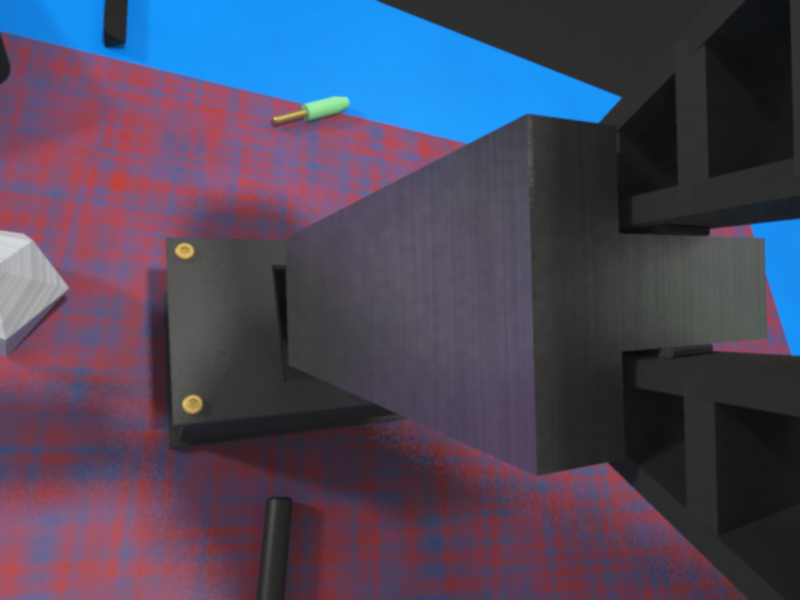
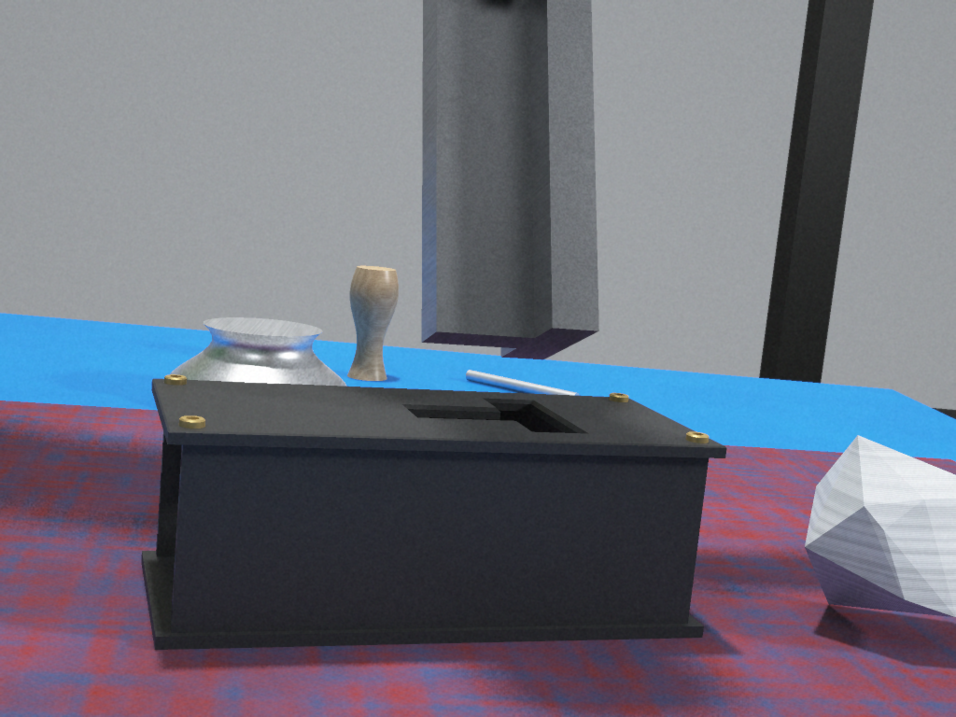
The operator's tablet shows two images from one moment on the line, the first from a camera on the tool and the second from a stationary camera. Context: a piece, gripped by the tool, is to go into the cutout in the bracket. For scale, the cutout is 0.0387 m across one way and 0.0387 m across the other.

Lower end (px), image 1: (347, 299)
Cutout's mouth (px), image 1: (336, 319)
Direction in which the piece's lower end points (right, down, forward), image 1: [-0.41, 0.01, 0.91]
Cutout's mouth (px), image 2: (486, 413)
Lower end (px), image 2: (500, 341)
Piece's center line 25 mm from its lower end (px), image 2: (499, 247)
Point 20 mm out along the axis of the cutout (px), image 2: (493, 336)
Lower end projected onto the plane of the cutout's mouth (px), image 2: (493, 413)
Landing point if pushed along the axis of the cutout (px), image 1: (331, 319)

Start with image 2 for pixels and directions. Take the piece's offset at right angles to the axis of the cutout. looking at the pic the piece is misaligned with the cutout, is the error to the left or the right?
to the right

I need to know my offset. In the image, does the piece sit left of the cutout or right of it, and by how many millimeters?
Right of it, 1.9 mm

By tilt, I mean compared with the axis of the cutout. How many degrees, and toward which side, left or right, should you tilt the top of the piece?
6 degrees, right

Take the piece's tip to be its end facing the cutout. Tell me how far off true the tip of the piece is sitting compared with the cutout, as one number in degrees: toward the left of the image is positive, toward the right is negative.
-6°

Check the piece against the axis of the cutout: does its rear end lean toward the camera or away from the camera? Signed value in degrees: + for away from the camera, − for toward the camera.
20

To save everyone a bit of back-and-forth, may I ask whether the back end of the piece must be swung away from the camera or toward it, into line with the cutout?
Toward

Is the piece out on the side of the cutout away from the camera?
Yes

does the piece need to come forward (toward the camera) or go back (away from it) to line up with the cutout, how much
forward, 0.8 mm

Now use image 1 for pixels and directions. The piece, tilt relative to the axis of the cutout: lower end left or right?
Left

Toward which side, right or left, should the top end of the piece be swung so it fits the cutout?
left
